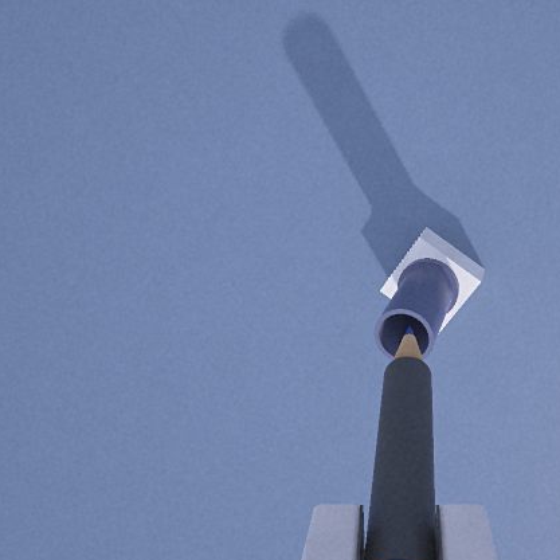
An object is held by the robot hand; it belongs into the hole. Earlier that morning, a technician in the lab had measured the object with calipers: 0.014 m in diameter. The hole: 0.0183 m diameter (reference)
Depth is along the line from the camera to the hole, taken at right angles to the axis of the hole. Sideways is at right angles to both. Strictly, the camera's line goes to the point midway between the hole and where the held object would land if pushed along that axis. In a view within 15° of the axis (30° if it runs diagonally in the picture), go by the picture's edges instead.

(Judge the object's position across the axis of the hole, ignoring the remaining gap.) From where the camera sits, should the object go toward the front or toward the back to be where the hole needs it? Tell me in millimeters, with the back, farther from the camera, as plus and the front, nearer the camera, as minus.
+8.1 mm
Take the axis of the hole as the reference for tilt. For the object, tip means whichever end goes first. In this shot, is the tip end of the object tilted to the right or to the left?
It's tilted to the left.
